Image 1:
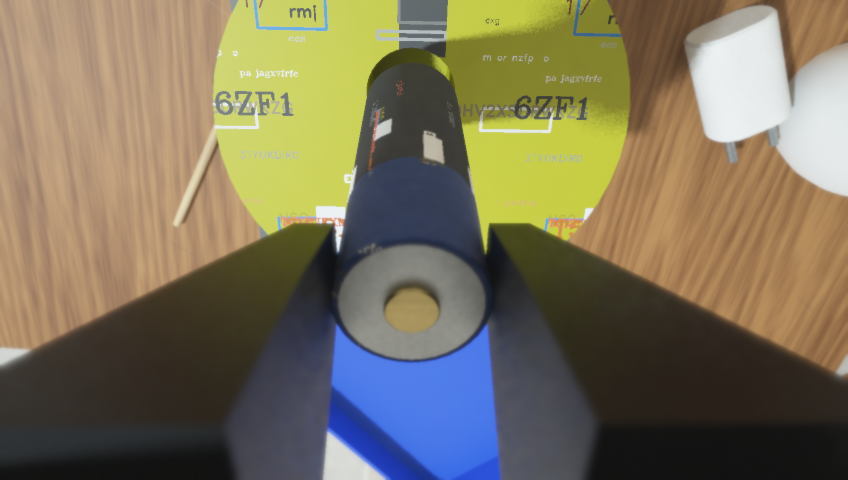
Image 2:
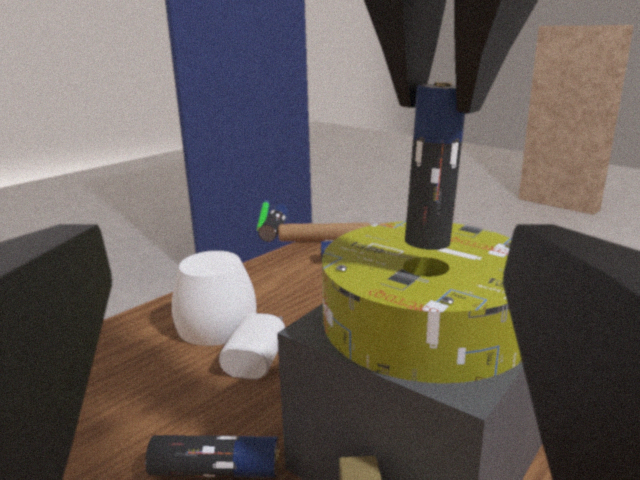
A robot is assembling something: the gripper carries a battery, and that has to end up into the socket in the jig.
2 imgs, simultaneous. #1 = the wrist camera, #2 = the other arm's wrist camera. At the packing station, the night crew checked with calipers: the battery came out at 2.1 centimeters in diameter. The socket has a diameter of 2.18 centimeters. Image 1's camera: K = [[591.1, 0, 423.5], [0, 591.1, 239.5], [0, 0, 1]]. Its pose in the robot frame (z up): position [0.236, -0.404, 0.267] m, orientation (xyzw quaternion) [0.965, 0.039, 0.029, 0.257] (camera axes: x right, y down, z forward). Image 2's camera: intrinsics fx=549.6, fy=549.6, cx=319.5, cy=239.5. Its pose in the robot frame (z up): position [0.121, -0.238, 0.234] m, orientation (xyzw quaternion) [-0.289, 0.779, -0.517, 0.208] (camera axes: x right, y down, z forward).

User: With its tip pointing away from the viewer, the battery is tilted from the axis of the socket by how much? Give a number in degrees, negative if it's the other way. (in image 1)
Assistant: -3
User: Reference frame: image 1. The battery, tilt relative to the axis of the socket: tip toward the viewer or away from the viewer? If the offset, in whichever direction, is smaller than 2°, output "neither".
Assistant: toward
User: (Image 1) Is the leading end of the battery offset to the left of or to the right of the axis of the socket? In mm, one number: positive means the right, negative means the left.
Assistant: 0.0
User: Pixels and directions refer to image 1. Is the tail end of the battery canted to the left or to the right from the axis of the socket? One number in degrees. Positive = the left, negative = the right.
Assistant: 1
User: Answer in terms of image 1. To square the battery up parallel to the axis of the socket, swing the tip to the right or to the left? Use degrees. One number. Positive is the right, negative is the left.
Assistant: -1
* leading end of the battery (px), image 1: (411, 108)
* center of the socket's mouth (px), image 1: (410, 93)
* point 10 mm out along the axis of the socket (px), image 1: (411, 105)
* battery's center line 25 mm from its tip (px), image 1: (411, 155)
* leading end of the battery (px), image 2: (427, 242)
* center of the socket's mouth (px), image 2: (426, 266)
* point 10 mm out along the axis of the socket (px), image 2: (427, 247)
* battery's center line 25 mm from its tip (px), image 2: (432, 190)
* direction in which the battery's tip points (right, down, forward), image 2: [-0.03, 0.94, 0.35]
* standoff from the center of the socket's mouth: 12.3 mm
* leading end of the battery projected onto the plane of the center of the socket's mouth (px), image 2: (425, 266)
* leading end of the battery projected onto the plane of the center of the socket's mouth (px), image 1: (411, 92)
